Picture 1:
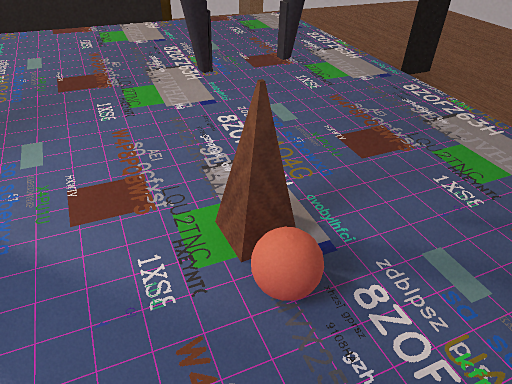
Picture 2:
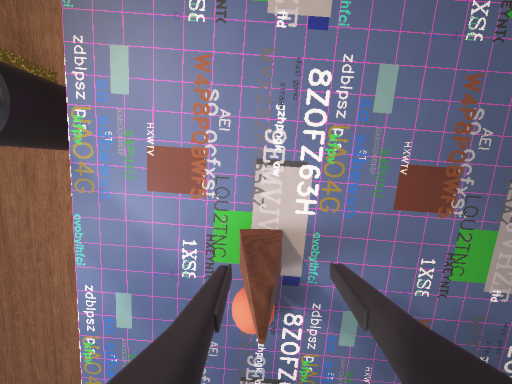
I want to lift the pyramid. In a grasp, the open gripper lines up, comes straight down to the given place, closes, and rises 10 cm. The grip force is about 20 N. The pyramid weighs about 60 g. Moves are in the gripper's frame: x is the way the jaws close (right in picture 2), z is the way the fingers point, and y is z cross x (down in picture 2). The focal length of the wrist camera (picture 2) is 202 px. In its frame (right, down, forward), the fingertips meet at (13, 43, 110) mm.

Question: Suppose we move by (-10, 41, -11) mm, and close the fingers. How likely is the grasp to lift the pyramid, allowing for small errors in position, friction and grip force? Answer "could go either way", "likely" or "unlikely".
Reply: unlikely

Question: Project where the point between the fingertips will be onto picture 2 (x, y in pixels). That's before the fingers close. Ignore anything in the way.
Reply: (263, 356)

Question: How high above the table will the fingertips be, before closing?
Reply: 127 mm
